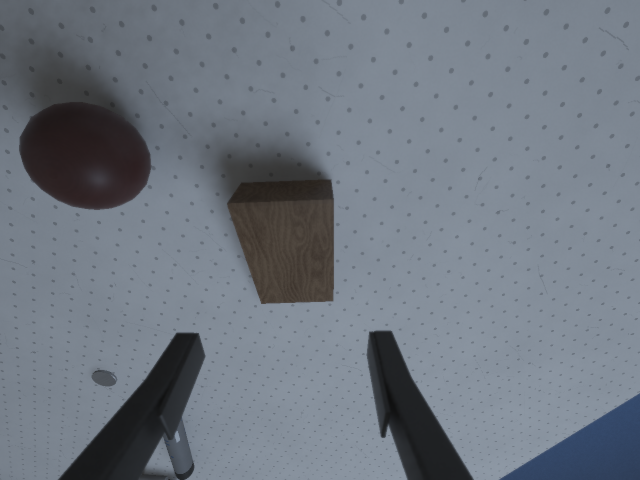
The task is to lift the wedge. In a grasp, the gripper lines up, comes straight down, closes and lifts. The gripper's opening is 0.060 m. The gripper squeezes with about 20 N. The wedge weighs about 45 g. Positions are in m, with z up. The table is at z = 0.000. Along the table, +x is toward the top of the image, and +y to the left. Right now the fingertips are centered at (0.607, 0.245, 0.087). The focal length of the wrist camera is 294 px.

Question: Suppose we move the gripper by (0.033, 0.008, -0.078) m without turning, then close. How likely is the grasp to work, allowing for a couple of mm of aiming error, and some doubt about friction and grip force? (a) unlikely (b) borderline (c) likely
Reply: c

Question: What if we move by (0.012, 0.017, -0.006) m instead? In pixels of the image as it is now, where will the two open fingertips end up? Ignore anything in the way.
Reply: (155, 308) and (321, 307)

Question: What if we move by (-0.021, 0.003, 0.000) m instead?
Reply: (206, 380) and (356, 379)

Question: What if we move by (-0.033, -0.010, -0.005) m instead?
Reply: (243, 389) and (382, 387)

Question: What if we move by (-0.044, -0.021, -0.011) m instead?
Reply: (273, 390) and (400, 388)
